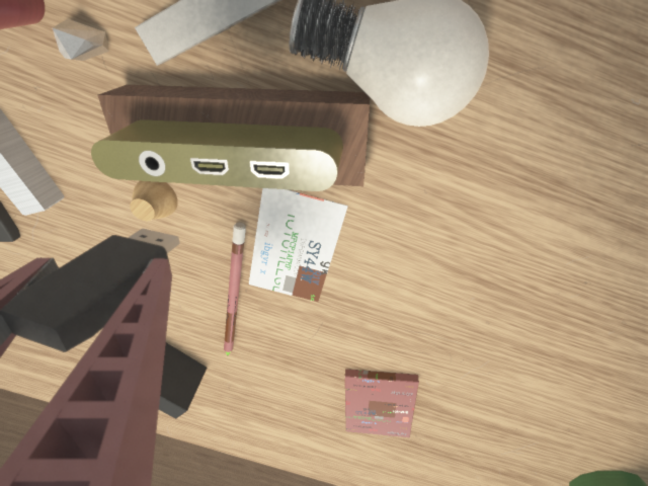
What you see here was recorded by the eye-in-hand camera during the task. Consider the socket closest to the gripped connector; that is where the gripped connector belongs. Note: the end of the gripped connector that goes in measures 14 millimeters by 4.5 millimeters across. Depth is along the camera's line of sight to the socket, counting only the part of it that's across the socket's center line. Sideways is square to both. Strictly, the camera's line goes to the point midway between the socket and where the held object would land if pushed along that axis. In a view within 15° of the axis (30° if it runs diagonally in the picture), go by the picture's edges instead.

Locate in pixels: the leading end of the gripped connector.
[162, 237]
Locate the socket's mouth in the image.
[209, 166]
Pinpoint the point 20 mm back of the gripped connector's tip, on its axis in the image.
[114, 272]
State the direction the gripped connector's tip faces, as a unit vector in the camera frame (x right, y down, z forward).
[0.32, -0.50, 0.80]
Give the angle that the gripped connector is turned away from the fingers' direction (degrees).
20 deg
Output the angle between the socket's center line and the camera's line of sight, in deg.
33 deg
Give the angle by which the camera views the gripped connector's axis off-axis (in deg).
52 deg
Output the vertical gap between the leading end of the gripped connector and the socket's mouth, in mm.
52.7 mm
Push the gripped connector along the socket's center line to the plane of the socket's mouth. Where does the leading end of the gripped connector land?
[219, 172]
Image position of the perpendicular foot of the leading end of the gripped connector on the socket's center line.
[147, 230]
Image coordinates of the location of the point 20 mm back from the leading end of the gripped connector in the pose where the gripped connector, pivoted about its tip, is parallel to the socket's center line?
[127, 276]
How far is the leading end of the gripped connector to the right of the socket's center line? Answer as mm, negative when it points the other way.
4.8
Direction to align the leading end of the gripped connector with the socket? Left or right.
left
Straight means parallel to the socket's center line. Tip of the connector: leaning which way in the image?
Right
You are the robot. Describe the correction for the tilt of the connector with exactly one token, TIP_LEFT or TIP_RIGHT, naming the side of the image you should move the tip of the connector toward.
TIP_LEFT
